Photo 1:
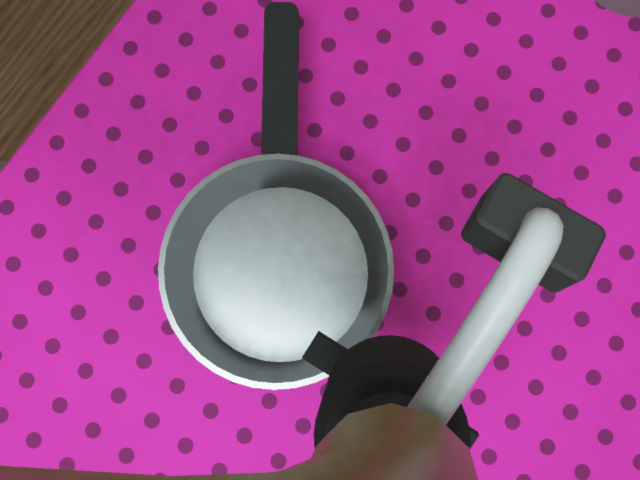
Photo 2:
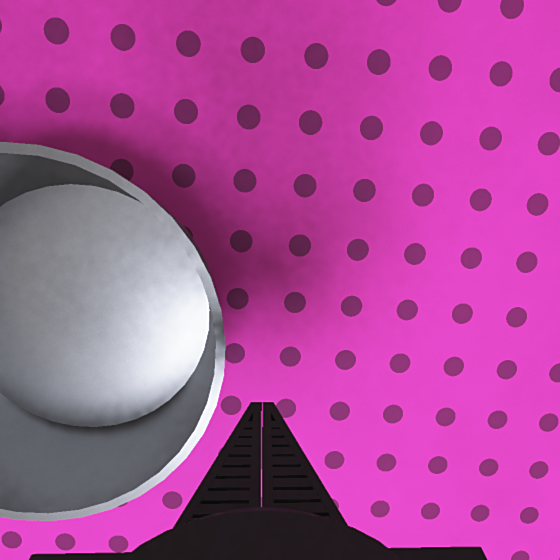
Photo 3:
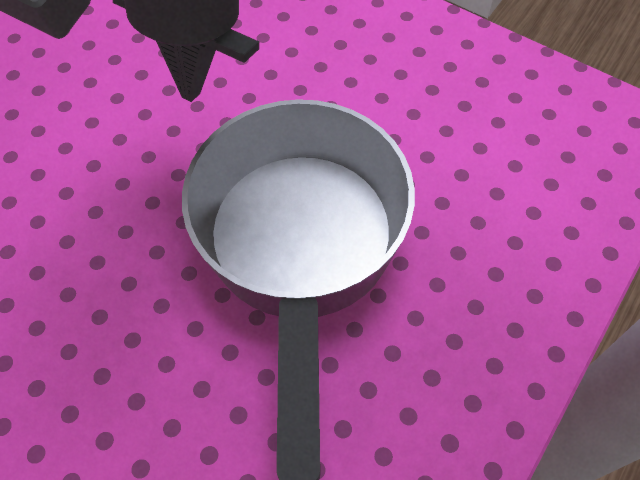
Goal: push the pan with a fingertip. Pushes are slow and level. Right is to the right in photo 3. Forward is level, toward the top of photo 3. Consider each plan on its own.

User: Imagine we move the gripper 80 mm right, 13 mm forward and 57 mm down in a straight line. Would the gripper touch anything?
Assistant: Yes

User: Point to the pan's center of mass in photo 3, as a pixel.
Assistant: (300, 226)

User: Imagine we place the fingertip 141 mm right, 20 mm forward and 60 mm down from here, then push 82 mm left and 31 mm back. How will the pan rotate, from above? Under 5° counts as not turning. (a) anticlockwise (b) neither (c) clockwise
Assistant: a

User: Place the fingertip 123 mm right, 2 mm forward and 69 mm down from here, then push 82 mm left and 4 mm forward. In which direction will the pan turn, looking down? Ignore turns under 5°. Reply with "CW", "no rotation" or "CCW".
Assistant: CCW

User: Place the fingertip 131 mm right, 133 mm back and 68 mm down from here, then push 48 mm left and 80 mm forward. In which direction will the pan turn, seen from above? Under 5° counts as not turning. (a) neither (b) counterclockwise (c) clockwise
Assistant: b
